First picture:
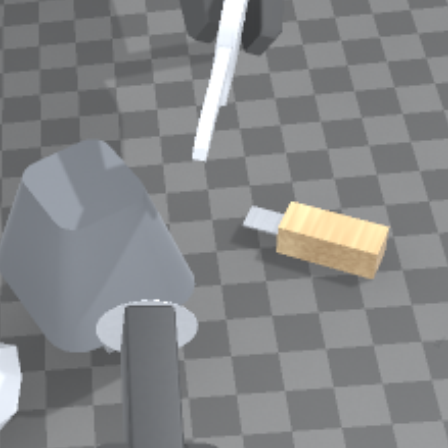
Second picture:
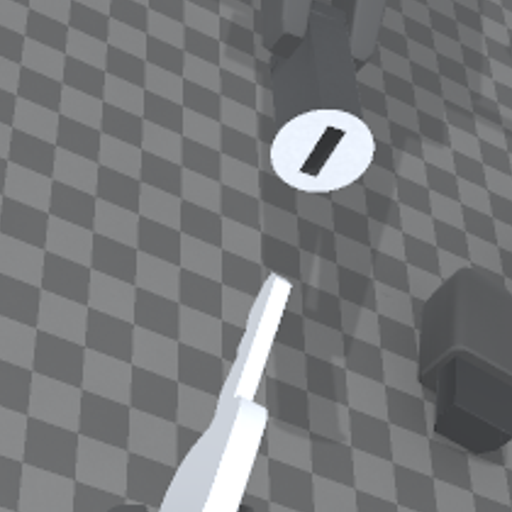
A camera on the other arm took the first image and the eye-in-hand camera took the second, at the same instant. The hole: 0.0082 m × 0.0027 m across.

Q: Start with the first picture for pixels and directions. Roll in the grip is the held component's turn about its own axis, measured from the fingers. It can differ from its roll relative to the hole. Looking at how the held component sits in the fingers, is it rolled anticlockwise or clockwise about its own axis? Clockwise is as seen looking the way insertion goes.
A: Clockwise

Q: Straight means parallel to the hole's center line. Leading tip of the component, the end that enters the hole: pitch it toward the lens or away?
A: Away

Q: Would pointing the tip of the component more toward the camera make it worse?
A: Yes

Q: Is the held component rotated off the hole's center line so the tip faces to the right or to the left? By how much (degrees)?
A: Left, 12°

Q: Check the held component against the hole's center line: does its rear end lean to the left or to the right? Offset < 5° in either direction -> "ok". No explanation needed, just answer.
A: Right
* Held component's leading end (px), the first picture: (199, 154)
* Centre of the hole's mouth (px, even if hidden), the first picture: (146, 328)
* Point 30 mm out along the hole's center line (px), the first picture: (137, 155)
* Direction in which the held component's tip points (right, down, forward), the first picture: [-0.24, 0.72, -0.66]
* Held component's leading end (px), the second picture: (275, 281)
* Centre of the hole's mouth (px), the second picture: (322, 151)
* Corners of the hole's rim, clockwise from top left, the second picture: (328, 125), (346, 131), (316, 177), (298, 171)
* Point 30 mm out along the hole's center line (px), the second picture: (343, 305)
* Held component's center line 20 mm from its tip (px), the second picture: (230, 410)
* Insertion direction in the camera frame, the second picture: [0.06, -0.70, 0.71]
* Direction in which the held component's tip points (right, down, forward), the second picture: [0.34, -0.72, 0.61]
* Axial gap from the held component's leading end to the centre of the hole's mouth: 30 mm
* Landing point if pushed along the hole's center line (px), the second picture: (261, 128)
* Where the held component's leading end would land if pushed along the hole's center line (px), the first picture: (214, 327)
